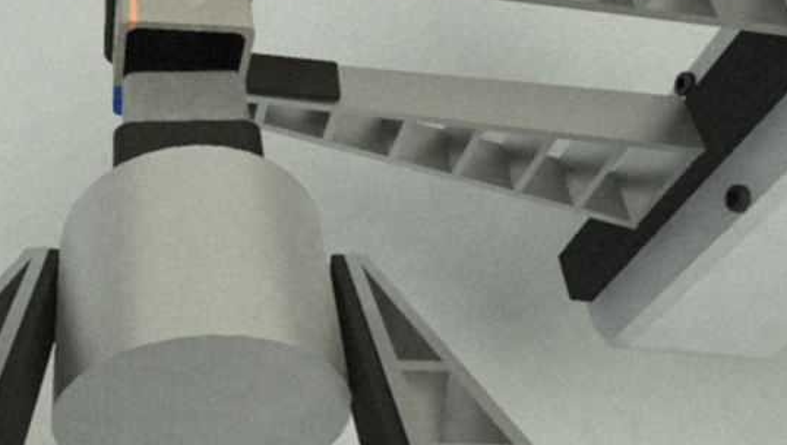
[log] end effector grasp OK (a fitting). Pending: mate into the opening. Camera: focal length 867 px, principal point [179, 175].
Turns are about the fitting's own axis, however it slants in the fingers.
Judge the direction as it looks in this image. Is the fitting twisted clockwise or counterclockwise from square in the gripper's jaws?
Clockwise
